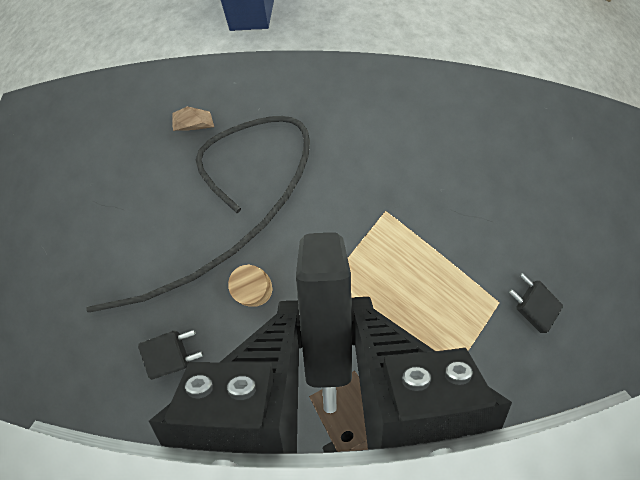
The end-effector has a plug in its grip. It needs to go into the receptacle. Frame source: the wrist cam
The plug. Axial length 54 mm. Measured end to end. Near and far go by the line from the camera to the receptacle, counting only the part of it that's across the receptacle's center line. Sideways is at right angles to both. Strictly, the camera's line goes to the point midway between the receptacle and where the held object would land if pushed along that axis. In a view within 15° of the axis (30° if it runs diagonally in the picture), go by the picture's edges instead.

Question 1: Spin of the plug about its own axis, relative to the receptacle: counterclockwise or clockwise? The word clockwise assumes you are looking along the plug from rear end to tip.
Clockwise

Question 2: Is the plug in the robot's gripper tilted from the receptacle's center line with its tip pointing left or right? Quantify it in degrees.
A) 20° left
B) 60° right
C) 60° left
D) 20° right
A

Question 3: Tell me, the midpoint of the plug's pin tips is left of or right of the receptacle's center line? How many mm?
Right, 3 mm

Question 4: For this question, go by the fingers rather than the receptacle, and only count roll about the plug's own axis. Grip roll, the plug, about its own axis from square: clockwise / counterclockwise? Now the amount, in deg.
0°

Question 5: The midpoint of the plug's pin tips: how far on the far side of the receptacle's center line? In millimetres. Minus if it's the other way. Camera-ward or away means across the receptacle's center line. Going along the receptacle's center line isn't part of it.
-4
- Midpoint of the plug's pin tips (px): [329, 390]
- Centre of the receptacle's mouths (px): [337, 420]
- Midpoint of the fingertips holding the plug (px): [325, 310]
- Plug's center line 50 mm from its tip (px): [322, 261]
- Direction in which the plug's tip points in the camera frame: [0.05, 0.94, 0.34]
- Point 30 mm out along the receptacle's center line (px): [309, 377]
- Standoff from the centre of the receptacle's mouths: 23 mm
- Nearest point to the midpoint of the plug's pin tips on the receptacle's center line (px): [316, 388]
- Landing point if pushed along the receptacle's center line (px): [349, 422]
